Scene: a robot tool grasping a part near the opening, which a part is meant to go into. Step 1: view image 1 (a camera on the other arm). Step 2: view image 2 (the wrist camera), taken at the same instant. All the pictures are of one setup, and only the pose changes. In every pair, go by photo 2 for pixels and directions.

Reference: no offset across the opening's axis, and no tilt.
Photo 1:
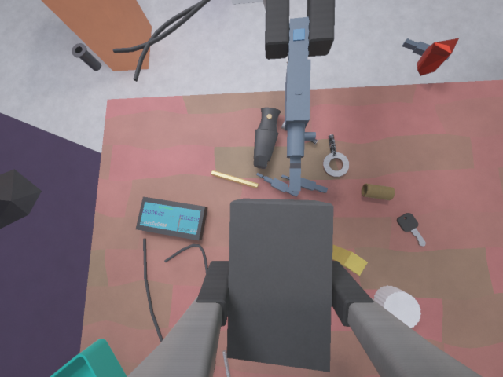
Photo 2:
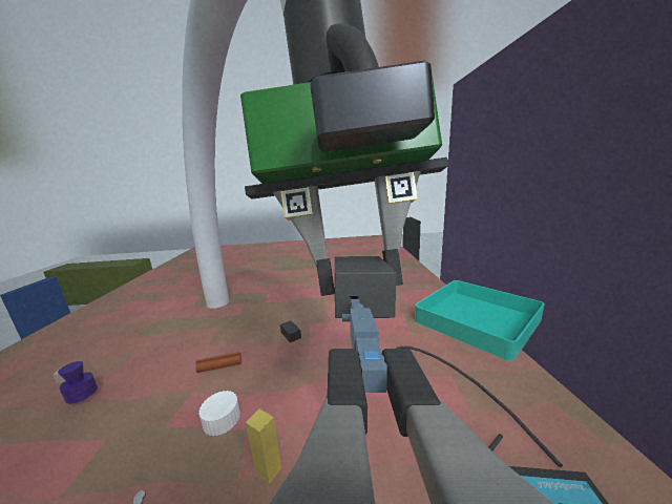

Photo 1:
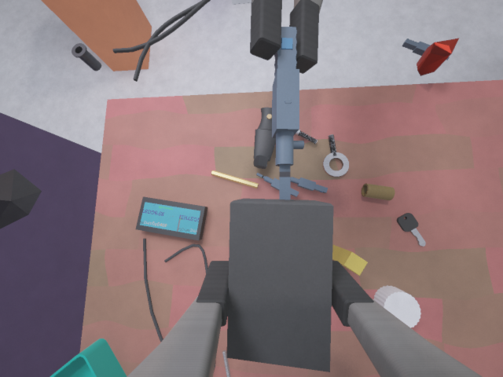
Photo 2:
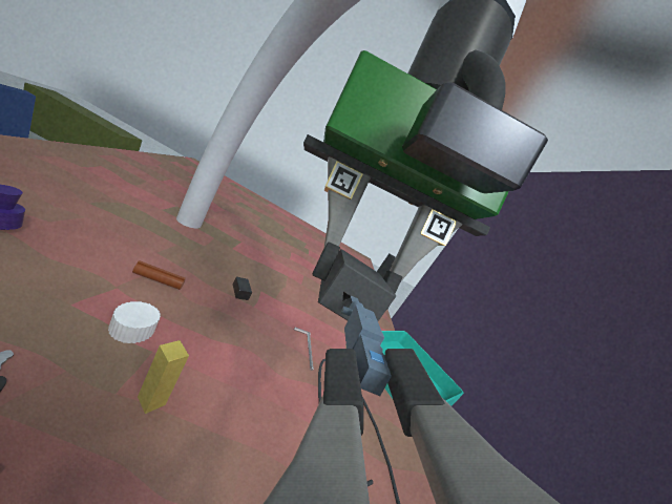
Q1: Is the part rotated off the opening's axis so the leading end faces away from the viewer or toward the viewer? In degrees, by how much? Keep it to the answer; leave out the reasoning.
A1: toward, 1°
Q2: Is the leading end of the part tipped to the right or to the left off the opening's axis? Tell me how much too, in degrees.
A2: 0°
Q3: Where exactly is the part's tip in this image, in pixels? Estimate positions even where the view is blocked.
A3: (353, 299)
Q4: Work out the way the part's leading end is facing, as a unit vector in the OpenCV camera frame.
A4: [-0.01, -0.18, 0.98]

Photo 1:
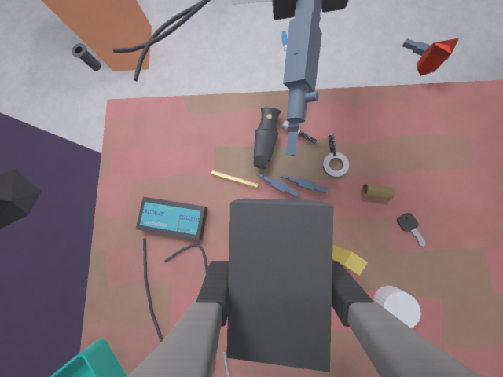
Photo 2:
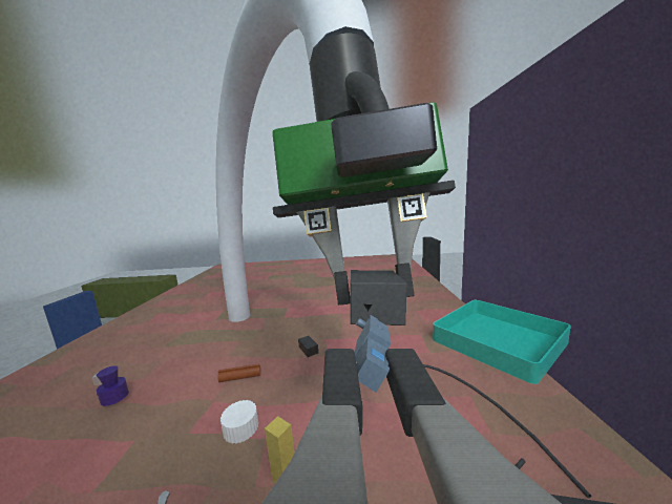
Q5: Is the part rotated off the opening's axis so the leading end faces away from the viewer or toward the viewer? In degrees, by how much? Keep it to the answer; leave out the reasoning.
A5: away, 6°
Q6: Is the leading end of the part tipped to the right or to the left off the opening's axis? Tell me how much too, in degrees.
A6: right, 4°
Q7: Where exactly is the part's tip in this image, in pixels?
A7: (372, 318)
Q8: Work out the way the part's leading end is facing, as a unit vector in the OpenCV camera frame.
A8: [0.16, 0.00, 0.99]
